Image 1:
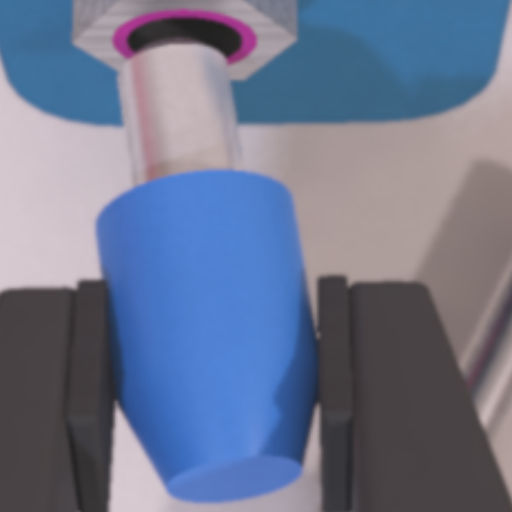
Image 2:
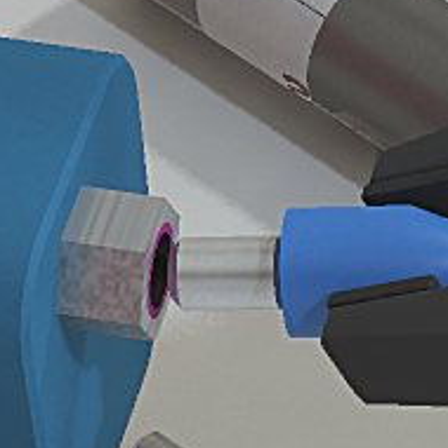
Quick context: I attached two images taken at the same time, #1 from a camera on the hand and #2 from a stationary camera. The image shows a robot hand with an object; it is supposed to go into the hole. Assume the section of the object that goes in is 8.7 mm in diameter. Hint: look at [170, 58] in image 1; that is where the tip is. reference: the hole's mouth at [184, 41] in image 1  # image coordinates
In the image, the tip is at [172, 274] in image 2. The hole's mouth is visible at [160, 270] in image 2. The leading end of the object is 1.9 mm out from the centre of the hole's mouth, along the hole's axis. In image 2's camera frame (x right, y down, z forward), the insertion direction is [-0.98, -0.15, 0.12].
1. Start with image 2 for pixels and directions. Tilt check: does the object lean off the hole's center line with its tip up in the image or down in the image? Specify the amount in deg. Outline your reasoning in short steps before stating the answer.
Tip at [172, 274]
30 mm back along its center line: [426, 270]
If it were straight, that would be at [422, 311]
The difference has a component of 41.4 px up in the image
At about 8.55 px/mm, that's 41.4 / 8.55 = 4.8 mm
Its back end leans asin(4.8 / 30) = 9° that way, so its tip points down in the image
Answer: down, 9 degrees
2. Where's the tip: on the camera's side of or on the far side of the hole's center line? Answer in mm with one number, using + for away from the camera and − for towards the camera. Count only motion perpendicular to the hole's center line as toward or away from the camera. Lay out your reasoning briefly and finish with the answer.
Image 2: tip at [172, 274], hole at [160, 270]
Image 1: tip at [170, 58], hole at [184, 41]
Let g be the gap along the axis, d the offset away from image 2's camera, and s the offset downward in image 2
s ≈ 0.2 mm
In image 2 it looks 1.5 mm out along the axis: 0.97 g + 0.23 d = 1.5
In image 1 it looks -1.1 mm across the axis (right is positive): 0.7 d - 0.71 s = -1.1
Solving: g = 1.9 mm, d = -1.4 mm
Answer: -1.4
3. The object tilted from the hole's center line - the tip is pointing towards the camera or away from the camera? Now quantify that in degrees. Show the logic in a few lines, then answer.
If it were straight, the object would be seen about 77° from end-on
It's seen about 79° from end-on
Its back end leans 79 - 77 = 2° away from the camera, so its tip points towards the camera
Answer: towards, 2 degrees
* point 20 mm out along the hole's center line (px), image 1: [184, 279]
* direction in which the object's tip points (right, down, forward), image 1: [-0.15, -0.90, 0.41]
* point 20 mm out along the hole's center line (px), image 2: [325, 295]
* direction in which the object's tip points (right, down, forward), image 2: [-0.99, 0.01, 0.10]
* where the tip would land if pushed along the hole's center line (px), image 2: [157, 271]
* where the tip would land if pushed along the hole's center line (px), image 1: [170, 36]
